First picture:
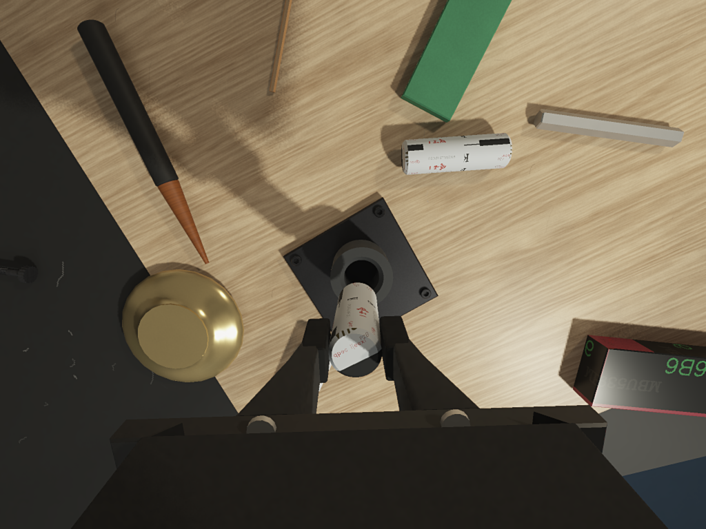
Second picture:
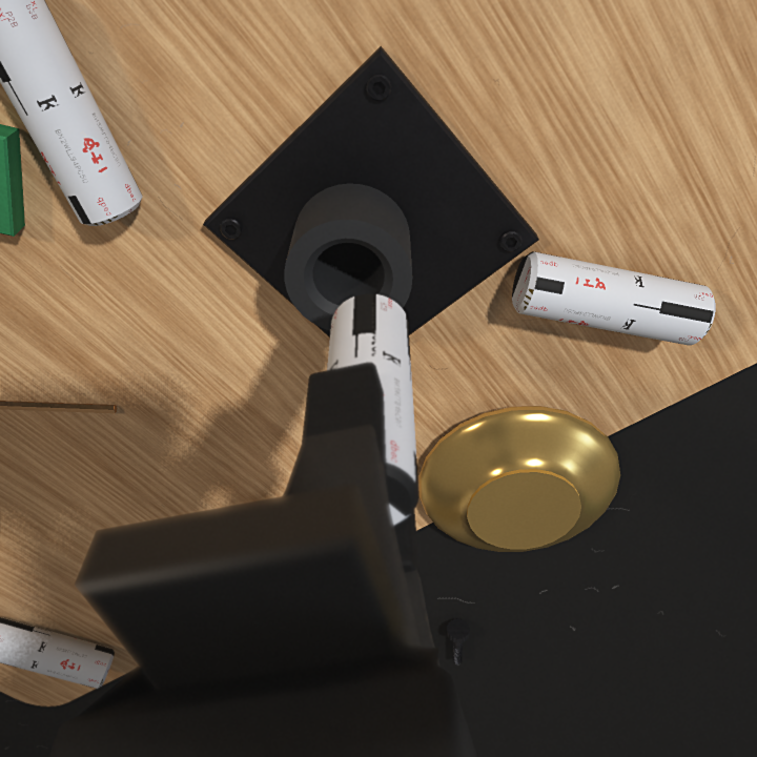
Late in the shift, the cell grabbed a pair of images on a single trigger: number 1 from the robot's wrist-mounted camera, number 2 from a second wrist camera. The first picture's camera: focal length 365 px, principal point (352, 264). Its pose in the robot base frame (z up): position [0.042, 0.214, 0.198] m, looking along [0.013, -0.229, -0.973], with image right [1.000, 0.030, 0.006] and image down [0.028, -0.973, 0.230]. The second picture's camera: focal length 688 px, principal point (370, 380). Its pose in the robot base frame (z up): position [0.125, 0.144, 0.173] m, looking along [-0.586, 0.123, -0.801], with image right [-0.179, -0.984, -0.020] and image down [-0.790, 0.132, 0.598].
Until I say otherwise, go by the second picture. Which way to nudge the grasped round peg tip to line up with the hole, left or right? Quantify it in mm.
5.6 mm left
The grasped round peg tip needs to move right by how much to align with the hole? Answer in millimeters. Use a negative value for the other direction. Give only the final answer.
-5.6
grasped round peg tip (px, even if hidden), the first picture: (357, 300)
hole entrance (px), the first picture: (361, 278)
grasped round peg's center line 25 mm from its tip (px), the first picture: (356, 321)
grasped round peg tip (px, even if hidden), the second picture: (370, 323)
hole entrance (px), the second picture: (348, 279)
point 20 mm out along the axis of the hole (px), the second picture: (344, 324)
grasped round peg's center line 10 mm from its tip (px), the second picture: (369, 350)
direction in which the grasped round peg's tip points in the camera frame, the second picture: [0.01, -0.62, 0.78]
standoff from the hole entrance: 17.7 mm
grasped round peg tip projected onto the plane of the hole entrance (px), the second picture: (371, 284)
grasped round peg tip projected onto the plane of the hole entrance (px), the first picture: (356, 288)
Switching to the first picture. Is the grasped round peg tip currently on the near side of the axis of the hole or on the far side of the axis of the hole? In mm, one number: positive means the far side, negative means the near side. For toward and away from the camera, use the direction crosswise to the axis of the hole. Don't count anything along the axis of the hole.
+4.9
